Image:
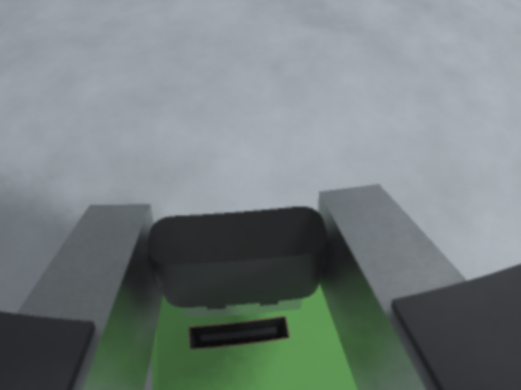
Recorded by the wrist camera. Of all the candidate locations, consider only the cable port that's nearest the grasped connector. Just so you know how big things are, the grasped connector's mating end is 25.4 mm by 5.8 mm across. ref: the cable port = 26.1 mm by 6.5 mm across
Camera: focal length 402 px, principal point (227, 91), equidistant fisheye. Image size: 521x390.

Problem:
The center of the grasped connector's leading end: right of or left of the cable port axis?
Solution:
Right
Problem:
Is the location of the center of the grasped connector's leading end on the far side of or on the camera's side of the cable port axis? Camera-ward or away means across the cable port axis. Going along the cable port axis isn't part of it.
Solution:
Far side
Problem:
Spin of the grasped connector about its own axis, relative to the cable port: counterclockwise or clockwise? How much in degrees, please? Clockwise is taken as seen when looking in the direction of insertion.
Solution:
Clockwise, 3.0°
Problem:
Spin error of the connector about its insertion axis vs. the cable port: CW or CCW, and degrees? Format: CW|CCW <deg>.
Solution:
CW 3.0
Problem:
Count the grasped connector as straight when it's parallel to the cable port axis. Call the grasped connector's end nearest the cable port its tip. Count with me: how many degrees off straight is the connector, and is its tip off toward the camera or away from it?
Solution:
3.0 degrees, toward the camera.
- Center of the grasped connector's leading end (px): (242, 303)
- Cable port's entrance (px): (238, 333)
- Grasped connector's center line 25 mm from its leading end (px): (237, 245)
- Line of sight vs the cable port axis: 18.3°
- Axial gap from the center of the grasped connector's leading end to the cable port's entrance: 20 mm
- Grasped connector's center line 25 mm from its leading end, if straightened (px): (239, 250)
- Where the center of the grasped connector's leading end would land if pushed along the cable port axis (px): (244, 330)
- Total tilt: 3.0°
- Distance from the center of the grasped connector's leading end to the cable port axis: 2 mm
